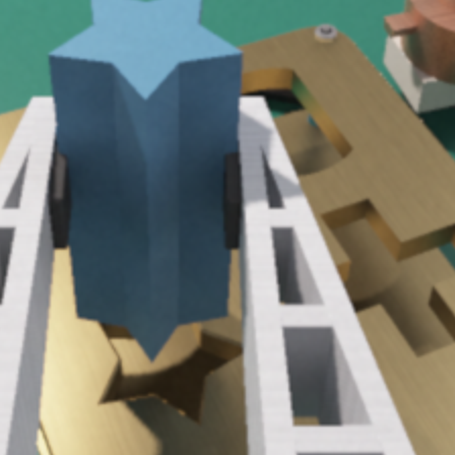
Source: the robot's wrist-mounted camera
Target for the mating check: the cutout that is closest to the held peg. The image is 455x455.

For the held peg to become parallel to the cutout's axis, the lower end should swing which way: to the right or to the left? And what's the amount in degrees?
Right, 1°

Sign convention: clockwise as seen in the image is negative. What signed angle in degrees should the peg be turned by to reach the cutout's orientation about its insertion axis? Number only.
22

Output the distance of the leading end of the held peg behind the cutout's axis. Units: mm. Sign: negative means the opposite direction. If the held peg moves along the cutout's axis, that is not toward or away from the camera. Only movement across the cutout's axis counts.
5.1

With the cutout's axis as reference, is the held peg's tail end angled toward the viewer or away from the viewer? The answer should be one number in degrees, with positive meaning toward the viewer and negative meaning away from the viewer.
-2

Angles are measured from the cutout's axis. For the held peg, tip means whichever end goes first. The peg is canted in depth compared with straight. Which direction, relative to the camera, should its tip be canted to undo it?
Away from the camera

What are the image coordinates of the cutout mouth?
[166, 354]

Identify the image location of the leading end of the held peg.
[152, 298]

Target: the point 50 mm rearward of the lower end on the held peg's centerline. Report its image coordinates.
[147, 91]

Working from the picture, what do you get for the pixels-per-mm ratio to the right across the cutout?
5.3

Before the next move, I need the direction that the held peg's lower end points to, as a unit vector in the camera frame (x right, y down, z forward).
[0.00, 0.73, 0.68]

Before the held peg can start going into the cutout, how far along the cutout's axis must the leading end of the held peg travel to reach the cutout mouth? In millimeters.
10.9 mm

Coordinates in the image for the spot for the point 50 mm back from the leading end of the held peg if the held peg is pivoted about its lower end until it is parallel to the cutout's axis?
[139, 98]

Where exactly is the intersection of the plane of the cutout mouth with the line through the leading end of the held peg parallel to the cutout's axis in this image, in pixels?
[154, 332]
